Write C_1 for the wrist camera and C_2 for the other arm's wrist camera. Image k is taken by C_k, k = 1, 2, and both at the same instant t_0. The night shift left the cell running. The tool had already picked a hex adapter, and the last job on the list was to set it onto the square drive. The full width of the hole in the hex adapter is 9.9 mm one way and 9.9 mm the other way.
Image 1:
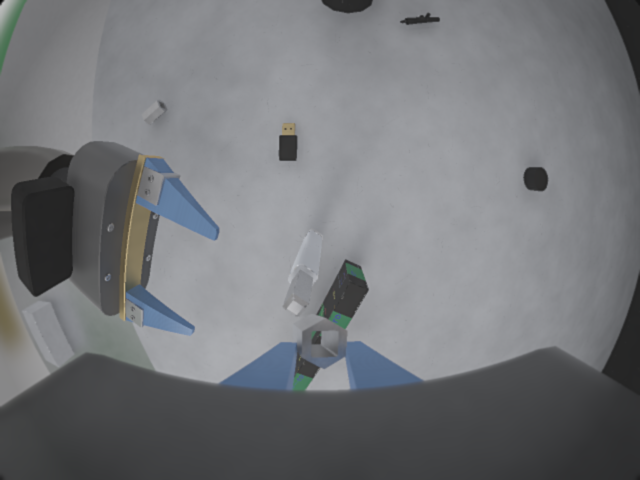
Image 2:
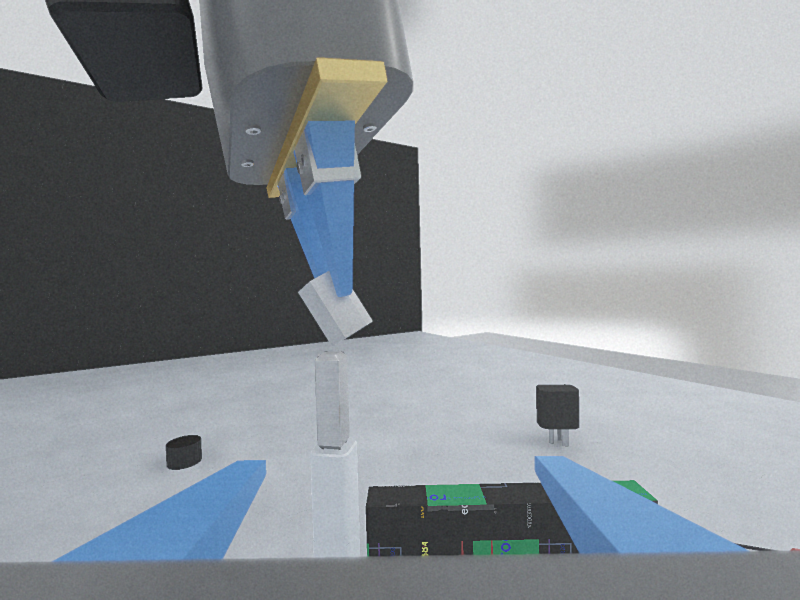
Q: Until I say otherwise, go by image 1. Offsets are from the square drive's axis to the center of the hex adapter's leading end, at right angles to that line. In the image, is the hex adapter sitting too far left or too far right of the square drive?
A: Right
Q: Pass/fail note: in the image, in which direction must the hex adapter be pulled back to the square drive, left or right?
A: Left
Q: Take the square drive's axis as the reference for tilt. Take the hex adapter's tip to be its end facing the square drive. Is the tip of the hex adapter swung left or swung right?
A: It's swung left.
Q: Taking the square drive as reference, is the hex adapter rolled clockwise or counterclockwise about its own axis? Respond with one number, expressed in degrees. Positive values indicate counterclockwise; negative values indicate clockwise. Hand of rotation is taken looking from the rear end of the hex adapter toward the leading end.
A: 31
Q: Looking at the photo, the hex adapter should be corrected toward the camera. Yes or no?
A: Yes
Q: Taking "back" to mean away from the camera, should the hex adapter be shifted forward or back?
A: forward
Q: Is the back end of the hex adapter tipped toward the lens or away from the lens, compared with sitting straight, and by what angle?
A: Toward the lens, 30°
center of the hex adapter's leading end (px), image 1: [310, 334]
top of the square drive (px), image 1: [295, 307]
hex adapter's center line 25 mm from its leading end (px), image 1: [324, 344]
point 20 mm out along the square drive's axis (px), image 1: [288, 332]
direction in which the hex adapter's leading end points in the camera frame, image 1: [-0.24, 0.23, 0.95]
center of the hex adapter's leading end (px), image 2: [353, 333]
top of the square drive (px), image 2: [331, 352]
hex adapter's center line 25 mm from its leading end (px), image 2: [319, 280]
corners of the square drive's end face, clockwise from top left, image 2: [316, 354], [325, 350], [344, 350], [337, 355]
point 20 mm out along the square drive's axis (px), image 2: [329, 298]
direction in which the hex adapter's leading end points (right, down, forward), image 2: [0.54, 0.84, -0.03]
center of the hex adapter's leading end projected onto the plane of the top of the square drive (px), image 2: [353, 346]
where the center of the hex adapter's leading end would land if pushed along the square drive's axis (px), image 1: [311, 327]
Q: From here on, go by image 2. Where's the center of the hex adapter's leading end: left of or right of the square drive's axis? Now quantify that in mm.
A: right, 9 mm
